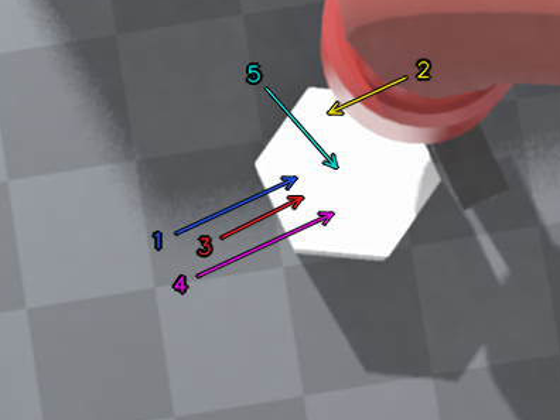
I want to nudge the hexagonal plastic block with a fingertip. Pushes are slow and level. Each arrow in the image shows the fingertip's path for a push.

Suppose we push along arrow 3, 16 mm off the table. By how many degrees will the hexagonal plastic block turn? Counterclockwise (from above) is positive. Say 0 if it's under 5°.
0
